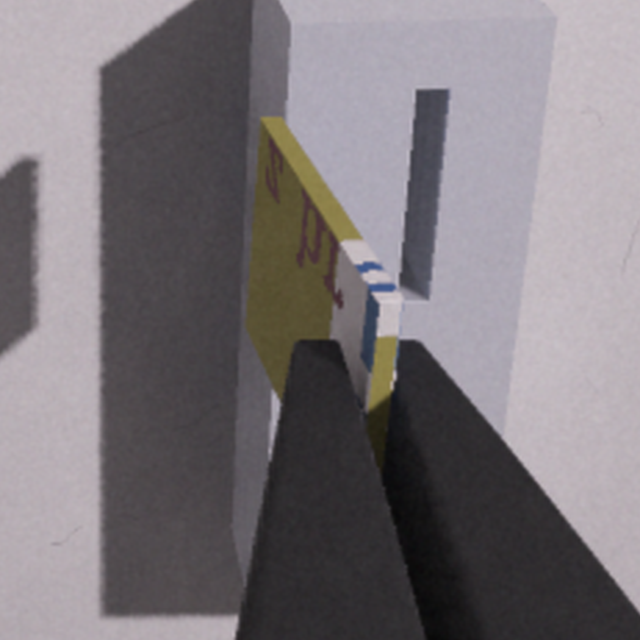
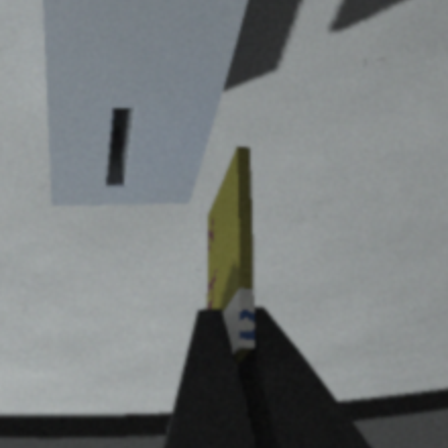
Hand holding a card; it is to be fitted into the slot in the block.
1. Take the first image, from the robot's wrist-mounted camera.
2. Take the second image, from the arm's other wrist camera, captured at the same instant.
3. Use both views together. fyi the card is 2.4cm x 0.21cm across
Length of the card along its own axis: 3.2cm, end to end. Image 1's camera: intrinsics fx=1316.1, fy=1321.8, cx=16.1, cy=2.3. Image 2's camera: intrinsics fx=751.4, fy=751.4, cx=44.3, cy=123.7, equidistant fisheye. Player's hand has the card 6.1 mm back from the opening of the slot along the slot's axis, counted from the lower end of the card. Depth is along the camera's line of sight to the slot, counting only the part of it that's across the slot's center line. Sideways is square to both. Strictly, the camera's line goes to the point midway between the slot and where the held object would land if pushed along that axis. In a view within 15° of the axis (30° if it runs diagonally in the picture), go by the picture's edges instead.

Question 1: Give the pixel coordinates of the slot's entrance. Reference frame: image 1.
(422, 199)
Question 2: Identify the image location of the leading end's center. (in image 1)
(262, 224)
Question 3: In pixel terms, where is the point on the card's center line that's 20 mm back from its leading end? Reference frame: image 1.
(326, 341)
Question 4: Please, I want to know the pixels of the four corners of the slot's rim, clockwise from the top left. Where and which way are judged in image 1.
(416, 90), (448, 90), (427, 301), (397, 301)
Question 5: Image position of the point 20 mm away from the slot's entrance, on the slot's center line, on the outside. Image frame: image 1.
(485, 308)
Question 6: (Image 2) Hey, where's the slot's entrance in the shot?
(119, 150)
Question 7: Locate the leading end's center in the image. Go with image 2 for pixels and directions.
(227, 183)
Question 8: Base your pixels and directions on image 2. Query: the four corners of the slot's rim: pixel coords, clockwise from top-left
(113, 108), (134, 108), (124, 185), (106, 185)
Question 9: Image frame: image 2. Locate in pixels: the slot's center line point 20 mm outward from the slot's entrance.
(125, 260)
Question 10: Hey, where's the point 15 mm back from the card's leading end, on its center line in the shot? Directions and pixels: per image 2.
(228, 266)
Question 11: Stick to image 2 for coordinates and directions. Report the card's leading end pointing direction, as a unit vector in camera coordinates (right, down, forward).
[0.11, -0.84, 0.54]
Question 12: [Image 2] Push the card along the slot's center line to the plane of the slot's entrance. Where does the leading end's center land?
(223, 151)
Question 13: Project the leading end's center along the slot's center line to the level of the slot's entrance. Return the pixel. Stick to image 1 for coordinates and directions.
(252, 194)
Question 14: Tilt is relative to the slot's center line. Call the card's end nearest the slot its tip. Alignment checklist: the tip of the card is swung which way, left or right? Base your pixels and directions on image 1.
left
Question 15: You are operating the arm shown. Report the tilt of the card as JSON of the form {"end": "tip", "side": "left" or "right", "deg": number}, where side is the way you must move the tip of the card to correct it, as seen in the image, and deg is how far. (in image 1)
{"end": "tip", "side": "right", "deg": 6}
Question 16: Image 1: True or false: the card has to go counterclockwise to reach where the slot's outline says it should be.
True.
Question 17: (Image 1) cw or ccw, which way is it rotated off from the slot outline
cw
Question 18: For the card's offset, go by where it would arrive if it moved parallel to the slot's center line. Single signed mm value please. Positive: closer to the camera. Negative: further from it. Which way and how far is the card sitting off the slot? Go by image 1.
8.5
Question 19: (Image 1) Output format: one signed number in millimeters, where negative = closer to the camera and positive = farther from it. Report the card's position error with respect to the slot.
-8.5
